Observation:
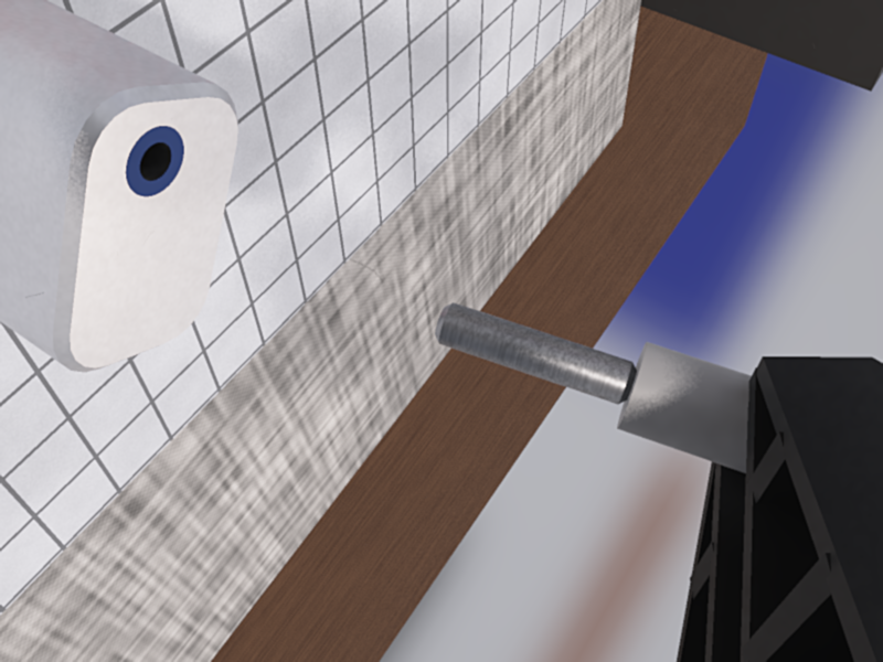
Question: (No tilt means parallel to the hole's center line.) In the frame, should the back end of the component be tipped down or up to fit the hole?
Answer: down
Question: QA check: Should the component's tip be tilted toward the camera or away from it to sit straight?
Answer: The tip should be tilted 10° away from the camera.
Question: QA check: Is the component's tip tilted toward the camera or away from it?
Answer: The tip is tilted 10° toward the camera.
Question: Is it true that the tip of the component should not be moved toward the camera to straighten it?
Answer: Yes
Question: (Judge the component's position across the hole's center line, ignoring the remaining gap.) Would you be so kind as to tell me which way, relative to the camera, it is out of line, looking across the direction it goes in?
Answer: Toward the camera
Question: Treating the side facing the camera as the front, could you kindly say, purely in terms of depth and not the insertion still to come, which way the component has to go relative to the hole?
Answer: Toward the back
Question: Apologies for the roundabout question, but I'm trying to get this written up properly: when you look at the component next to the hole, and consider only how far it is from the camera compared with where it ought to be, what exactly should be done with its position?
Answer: Move it farther from the camera
